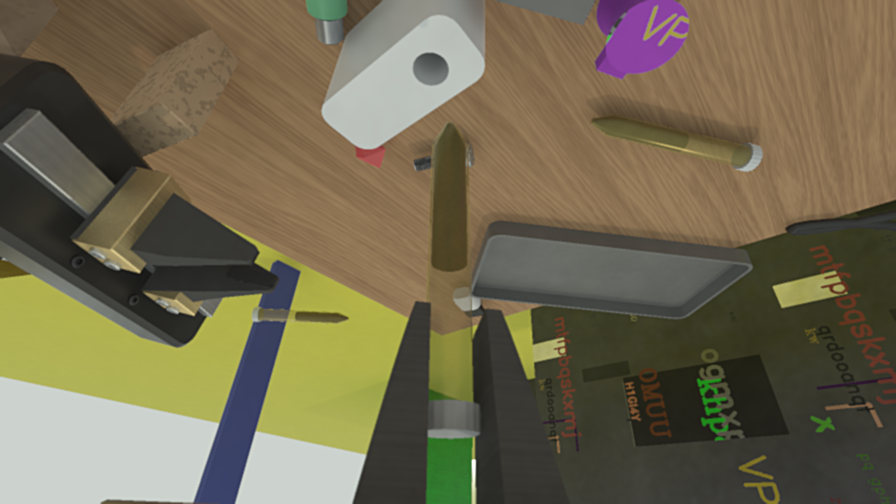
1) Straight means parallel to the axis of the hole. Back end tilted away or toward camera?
away

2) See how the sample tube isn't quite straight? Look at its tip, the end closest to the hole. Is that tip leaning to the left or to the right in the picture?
Left

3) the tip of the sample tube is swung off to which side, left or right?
left

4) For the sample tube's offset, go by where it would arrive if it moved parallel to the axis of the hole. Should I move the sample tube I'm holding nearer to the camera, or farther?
I should move it nearer.

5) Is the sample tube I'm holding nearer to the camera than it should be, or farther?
It's farther than it should be.

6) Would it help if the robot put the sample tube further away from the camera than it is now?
No

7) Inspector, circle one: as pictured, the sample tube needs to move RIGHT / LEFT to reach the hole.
Left

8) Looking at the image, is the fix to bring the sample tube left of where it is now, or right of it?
The fix is to bring it left.
